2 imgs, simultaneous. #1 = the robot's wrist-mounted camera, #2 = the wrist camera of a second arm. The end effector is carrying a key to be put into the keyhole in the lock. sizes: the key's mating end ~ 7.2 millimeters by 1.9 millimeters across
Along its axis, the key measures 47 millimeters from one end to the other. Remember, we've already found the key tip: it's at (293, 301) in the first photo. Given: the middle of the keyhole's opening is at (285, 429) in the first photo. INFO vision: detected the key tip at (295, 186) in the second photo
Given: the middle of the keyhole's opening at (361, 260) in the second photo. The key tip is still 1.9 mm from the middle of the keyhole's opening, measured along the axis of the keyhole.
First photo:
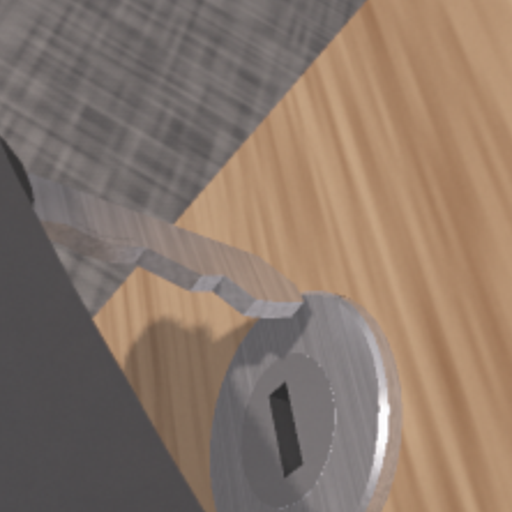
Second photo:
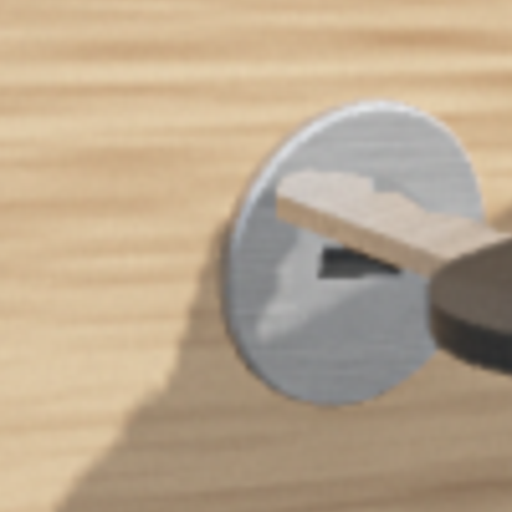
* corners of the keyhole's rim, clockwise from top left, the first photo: (268, 396), (286, 380), (303, 464), (284, 479)
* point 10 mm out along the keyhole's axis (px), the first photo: (181, 401)
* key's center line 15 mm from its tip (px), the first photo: (143, 247)
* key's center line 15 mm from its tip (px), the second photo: (407, 228)
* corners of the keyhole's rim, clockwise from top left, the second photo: (322, 245), (405, 242), (400, 275), (317, 279)
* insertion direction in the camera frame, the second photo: [-0.52, -0.48, 0.71]
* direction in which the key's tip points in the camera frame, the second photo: [-0.52, -0.42, 0.74]
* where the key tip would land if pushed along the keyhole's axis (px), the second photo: (282, 179)
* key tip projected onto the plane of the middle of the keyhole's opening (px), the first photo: (312, 306)
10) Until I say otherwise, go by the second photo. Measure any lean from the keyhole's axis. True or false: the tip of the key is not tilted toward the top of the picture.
True
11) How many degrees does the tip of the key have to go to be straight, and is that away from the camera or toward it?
2°, toward the camera
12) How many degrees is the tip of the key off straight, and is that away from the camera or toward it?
2°, away from the camera
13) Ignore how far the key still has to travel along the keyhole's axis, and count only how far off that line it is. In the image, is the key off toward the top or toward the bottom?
Top
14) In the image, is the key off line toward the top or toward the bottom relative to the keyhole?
Toward the top
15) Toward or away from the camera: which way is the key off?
Toward the camera
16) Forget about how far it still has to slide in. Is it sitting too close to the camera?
Yes
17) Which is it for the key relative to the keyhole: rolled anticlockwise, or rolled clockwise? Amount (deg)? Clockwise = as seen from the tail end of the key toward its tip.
13 deg anticlockwise
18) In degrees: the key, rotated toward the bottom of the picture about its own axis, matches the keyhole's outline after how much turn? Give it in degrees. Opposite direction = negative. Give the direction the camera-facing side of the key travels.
-13
